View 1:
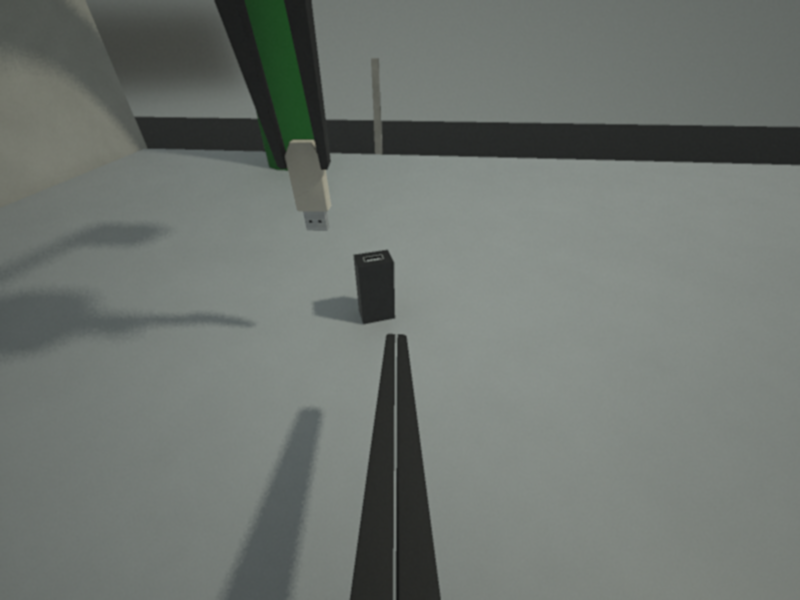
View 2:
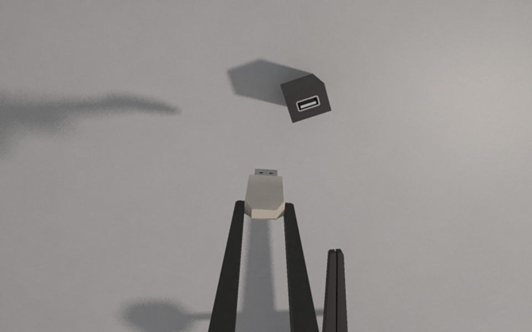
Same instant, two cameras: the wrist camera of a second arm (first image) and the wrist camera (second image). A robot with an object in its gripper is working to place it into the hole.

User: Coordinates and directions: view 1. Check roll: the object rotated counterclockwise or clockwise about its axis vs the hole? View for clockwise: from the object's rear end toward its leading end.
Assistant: clockwise
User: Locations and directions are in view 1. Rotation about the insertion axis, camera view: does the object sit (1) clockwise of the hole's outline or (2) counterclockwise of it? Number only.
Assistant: 1
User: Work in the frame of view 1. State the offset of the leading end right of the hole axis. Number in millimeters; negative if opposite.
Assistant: -32
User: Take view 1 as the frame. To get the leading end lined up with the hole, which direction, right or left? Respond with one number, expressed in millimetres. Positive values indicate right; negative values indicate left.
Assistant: 32
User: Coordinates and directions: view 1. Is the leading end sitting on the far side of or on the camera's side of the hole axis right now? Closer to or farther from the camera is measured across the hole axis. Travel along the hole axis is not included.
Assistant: camera's side
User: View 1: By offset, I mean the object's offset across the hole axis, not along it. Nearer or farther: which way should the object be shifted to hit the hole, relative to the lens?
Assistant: Farther
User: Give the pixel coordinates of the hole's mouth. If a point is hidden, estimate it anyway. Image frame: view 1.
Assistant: [373, 258]
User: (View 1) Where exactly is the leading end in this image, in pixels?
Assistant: [318, 229]
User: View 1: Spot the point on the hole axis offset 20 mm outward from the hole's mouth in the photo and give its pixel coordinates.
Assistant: [371, 231]
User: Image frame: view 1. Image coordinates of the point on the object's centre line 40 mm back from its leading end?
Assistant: [304, 155]
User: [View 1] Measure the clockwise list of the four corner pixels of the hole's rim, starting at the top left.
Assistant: [363, 257], [381, 255], [382, 258], [365, 261]
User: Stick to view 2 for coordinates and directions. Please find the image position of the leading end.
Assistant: [265, 172]
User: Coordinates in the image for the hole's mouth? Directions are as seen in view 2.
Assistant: [308, 103]
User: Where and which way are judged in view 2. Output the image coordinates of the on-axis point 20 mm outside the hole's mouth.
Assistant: [312, 110]
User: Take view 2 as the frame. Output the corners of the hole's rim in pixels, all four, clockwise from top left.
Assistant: [297, 102], [316, 96], [318, 104], [299, 110]
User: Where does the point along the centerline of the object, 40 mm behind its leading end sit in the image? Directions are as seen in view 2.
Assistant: [264, 207]
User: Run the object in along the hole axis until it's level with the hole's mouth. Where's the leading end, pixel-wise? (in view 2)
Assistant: [265, 151]
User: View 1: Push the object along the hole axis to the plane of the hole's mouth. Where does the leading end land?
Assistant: [326, 283]
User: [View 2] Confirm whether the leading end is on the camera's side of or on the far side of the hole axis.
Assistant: far side
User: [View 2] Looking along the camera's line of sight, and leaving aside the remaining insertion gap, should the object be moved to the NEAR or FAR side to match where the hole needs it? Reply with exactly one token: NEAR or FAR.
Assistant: NEAR
